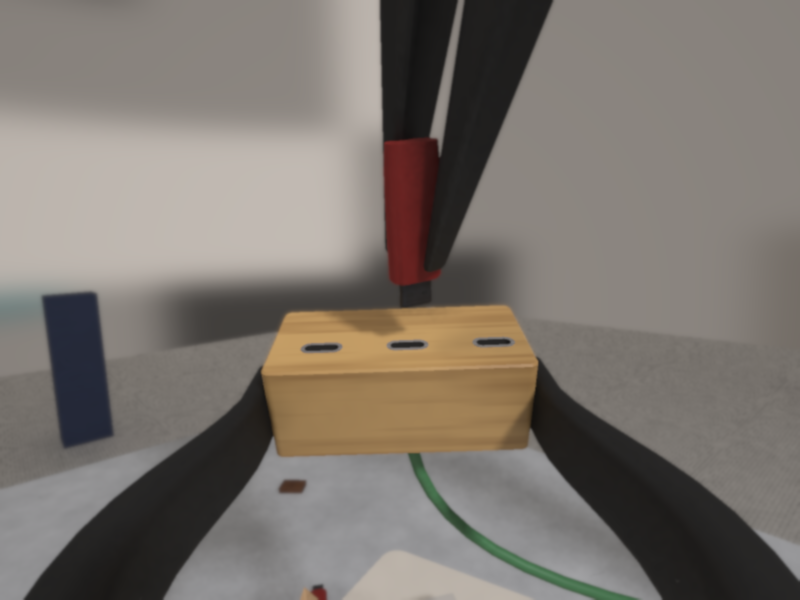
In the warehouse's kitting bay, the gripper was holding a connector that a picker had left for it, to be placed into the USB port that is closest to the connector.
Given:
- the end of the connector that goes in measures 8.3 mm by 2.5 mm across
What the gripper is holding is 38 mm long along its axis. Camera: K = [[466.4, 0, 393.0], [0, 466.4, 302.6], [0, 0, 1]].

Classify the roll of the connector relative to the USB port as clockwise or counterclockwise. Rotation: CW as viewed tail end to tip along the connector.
Counterclockwise

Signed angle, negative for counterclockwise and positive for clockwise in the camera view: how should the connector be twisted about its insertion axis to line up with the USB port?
21.1°

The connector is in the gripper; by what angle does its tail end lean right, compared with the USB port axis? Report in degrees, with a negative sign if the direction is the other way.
-0.7

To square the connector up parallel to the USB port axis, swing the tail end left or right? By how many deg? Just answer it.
0.7 deg right

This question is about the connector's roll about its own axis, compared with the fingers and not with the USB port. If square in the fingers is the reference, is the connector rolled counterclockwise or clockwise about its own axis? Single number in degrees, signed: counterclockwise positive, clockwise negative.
-25.6

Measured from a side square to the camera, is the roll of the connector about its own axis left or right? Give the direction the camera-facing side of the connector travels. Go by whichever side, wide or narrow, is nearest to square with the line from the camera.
Right
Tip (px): x=415, y=304
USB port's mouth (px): x=407, y=345
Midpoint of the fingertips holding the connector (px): x=414, y=260
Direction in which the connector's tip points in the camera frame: [0.05, 0.89, 0.45]
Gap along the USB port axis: 12 mm
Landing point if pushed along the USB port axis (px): x=416, y=345
